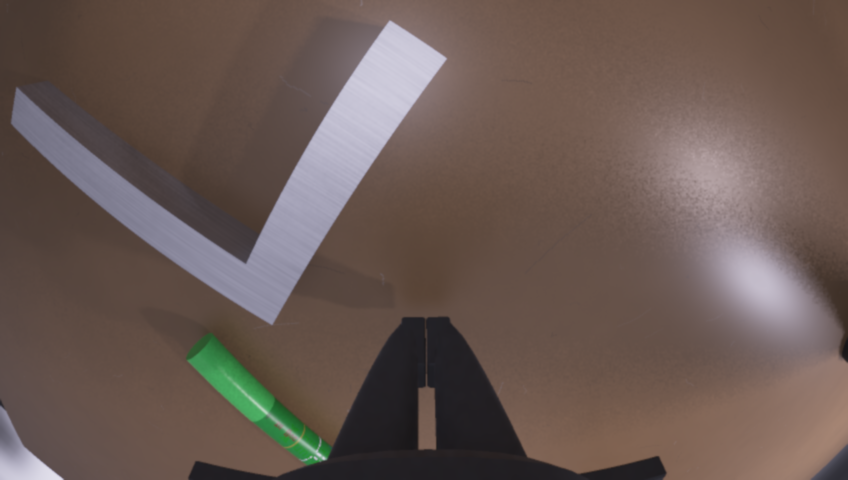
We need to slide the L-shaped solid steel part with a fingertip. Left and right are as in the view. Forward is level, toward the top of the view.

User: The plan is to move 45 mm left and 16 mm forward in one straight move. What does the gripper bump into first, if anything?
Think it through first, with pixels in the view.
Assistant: Path of the gripper's tip: [425, 328] to [287, 285]
Height above the table: 10 mm to 10 mm
After 34 mm, a finger hits the L-shaped solid steel part at [286, 299].
Answer: The L-shaped solid steel part

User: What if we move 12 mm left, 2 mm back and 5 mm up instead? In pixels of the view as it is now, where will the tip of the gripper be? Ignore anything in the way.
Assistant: [389, 342]

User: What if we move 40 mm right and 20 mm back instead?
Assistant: [531, 366]
